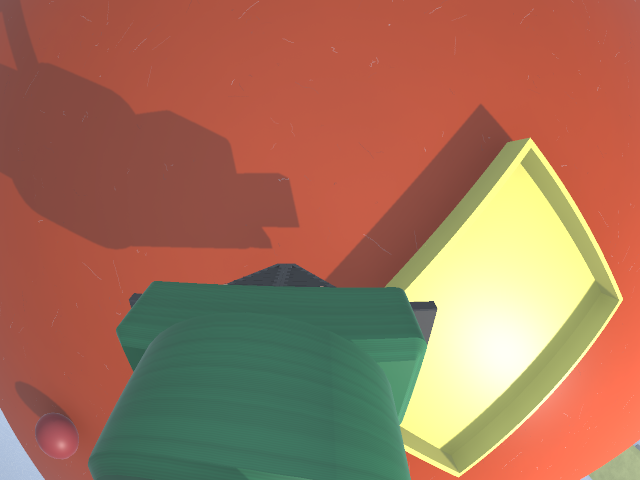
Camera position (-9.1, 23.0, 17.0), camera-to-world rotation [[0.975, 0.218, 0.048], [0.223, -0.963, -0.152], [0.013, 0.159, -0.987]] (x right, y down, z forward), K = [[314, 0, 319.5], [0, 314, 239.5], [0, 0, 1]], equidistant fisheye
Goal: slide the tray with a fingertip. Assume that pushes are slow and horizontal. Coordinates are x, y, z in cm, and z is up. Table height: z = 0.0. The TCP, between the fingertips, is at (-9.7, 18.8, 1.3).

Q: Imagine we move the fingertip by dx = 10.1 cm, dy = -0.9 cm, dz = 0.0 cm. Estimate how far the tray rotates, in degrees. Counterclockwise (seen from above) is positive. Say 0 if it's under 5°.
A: 0
